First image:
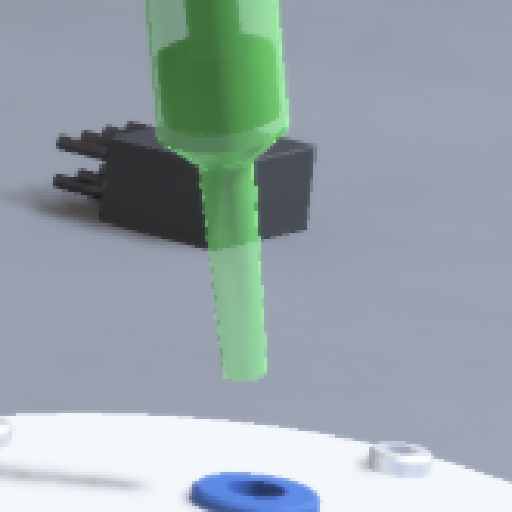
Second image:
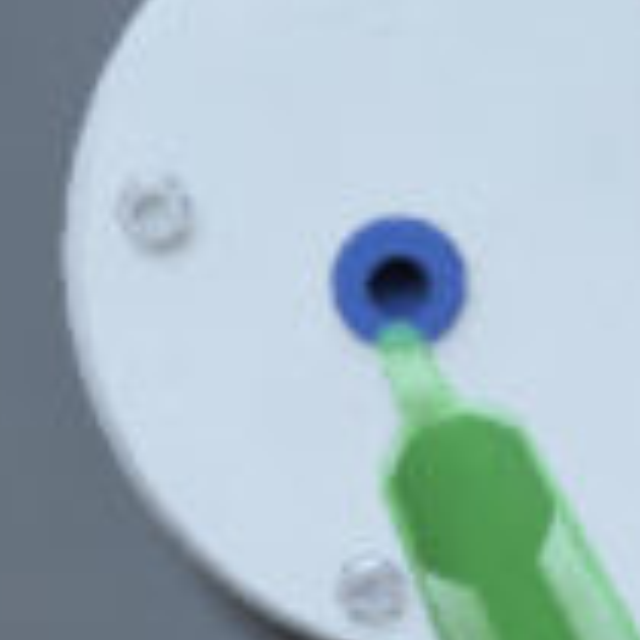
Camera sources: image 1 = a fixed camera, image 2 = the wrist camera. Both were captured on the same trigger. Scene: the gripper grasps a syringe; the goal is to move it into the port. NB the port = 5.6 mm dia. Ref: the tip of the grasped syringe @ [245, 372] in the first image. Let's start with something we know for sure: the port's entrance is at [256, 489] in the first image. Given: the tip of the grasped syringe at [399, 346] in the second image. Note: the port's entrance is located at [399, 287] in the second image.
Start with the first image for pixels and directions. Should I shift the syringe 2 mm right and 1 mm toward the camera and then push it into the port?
Not yet. Swing the syringe's back end 11° right and 8° away from the camera, pivoting on its tip. Then make that move, and guide it straight in.
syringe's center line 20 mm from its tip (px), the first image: [226, 166]
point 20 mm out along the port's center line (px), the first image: [279, 277]
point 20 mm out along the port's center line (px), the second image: [399, 351]
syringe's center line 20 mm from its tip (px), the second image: [449, 451]
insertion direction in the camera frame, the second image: [-0.02, -0.33, 0.94]
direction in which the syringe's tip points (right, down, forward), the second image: [-0.20, -0.45, 0.87]
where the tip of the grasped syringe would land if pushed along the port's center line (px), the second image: [399, 312]
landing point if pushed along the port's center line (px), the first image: [233, 484]
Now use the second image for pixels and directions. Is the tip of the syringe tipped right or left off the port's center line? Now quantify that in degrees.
11° left
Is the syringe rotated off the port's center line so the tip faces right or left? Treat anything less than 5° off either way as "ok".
left
